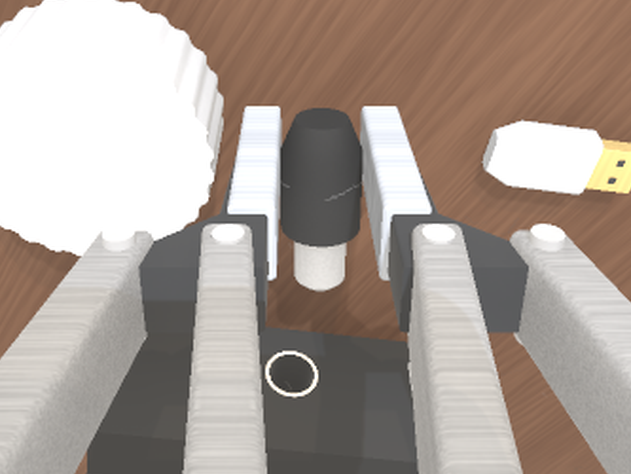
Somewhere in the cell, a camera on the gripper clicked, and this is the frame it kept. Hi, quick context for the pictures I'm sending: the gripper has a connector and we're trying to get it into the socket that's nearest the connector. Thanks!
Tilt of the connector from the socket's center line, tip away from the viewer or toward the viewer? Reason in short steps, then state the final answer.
If it were straight, the connector would be seen about 45° from end-on
It's seen about 54° from end-on
Its back end leans 54 - 45 = 9° away from the viewer, so its tip points toward the viewer
Final answer: toward
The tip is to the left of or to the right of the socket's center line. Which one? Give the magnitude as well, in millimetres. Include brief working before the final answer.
Tip at (319, 280), socket at (291, 373)
Gap along the axis ≈ 32.6 mm
Pushed straight in, it lands at (297, 374)
Its miss has a component of 6.2 px to the right
Scale that way ≈ 4.14 px/mm
Offset = 6.2 / 4.14 = 1.5 mm
Final answer: 1.5 mm right
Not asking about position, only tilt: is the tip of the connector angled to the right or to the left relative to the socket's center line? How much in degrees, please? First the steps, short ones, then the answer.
Tip at (319, 280)
30 mm back along its center line: (321, 156)
If it were straight, that would be at (344, 171)
The difference has a component of 26.0 px to the left
At about 5.09 px/mm, that's 26.0 / 5.09 = 5.1 mm
Its back end leans asin(5.1 / 30) = 10° that way, so its tip points to the right
Final answer: 10° right
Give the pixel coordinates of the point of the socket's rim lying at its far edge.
(296, 355)
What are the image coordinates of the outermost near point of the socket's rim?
(287, 392)
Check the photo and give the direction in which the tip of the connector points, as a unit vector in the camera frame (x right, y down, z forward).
[0.00, 0.92, 0.40]
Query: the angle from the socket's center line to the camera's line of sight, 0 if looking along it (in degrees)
37
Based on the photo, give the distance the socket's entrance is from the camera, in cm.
18.2 cm
